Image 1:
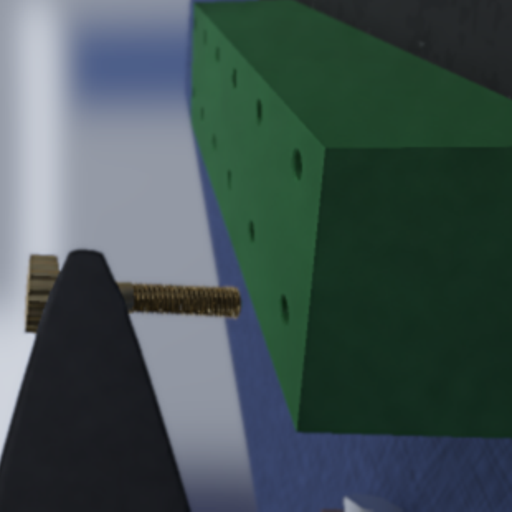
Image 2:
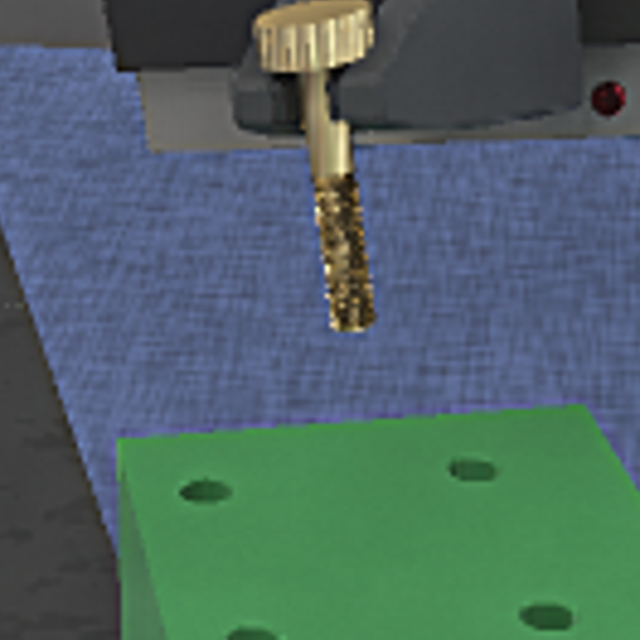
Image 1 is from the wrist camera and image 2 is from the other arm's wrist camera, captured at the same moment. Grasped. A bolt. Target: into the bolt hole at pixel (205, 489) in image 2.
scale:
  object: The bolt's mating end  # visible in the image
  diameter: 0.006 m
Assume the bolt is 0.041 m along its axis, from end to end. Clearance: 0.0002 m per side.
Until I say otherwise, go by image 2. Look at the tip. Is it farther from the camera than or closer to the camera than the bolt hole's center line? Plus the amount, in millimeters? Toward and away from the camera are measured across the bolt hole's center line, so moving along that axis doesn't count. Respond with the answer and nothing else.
farther, 19.7 mm
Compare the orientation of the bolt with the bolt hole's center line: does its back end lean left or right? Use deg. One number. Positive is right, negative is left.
-10
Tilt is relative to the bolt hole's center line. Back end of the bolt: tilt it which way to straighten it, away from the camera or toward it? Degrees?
Toward the camera, 7°
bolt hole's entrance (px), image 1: (296,165)
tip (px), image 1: (236,302)
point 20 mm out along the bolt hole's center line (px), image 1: (198,165)
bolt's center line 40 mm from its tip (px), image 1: (30,293)
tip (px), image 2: (354,324)
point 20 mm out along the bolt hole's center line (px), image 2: (205,348)
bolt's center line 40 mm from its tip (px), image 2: (312,18)
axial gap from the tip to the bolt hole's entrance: 14.1 mm
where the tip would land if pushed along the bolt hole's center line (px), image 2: (350,419)
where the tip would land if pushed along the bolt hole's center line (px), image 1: (310,303)
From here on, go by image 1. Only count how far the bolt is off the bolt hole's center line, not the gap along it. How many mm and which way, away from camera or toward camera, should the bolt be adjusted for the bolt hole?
2.9 mm away from the camera.
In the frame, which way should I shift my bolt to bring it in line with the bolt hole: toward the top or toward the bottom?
top
